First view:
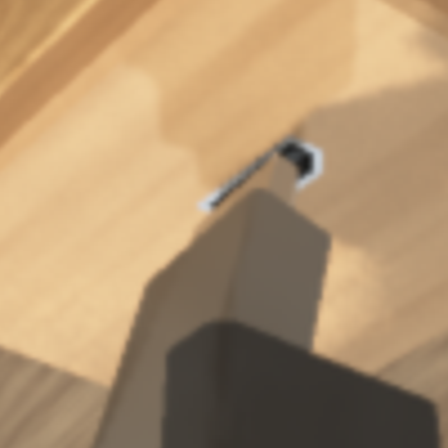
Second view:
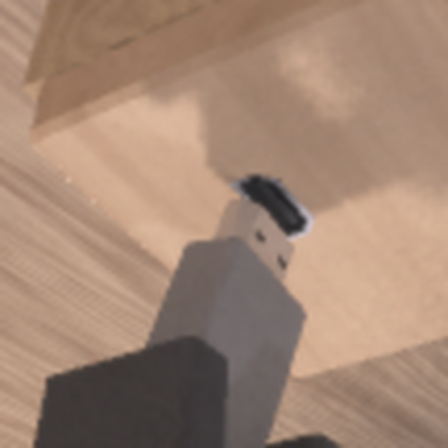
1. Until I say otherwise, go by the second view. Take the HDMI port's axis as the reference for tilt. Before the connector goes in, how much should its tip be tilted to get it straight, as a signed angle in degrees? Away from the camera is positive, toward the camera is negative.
+3°
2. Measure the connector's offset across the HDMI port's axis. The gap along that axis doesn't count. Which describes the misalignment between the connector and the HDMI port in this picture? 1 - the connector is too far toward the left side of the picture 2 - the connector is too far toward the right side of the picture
1
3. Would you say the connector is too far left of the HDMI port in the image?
Yes
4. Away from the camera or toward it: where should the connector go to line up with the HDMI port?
Toward it
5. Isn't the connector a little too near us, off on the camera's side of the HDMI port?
No
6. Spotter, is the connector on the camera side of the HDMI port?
No
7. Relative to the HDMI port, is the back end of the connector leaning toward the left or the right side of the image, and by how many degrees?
Toward the left side, 16 degrees
